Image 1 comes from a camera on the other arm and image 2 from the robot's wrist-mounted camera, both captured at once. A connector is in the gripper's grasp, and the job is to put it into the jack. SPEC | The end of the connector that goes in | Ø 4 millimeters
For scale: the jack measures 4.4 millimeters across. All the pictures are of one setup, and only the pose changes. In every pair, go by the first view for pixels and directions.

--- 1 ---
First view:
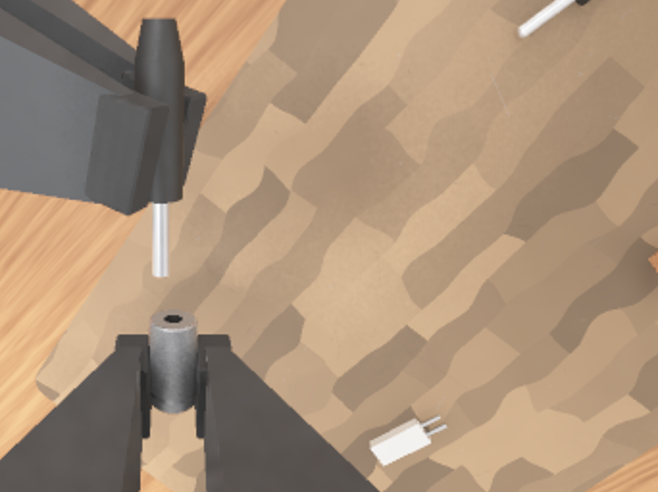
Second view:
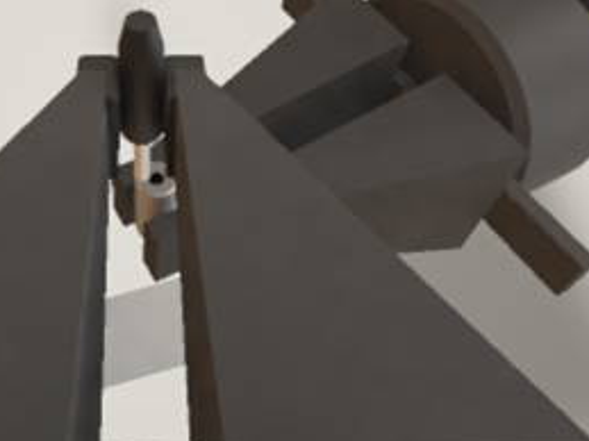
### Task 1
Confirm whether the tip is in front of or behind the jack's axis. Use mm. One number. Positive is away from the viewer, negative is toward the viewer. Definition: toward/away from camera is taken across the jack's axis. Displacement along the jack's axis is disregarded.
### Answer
5

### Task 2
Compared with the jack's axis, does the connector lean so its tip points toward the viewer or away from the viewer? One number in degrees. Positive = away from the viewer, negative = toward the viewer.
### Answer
0

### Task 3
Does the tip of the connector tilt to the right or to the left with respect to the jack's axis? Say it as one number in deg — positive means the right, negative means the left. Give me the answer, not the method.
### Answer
0
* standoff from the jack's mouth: 8 mm

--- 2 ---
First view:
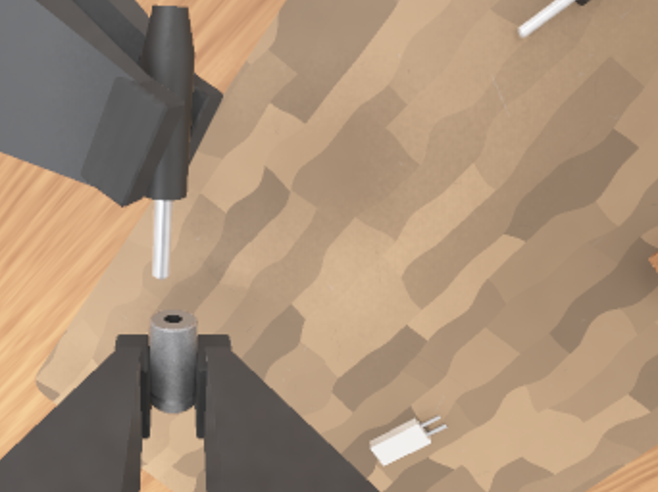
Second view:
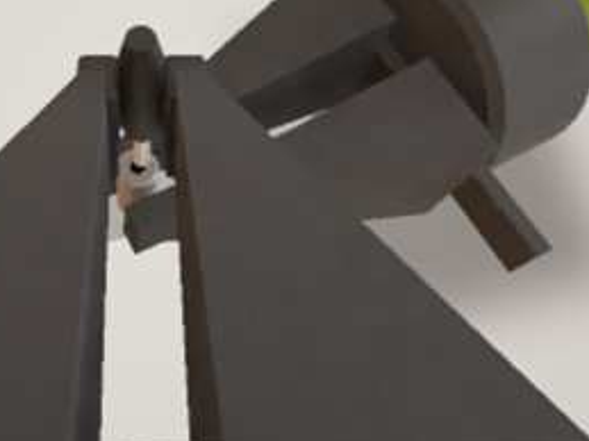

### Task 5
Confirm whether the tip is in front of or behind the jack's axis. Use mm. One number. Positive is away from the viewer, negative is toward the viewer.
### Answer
0

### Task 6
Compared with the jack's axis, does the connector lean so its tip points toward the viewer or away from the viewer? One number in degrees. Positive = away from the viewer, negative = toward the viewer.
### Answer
-1

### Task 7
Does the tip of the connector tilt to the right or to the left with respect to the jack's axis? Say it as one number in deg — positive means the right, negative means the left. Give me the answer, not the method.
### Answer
-2
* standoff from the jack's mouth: 10 mm
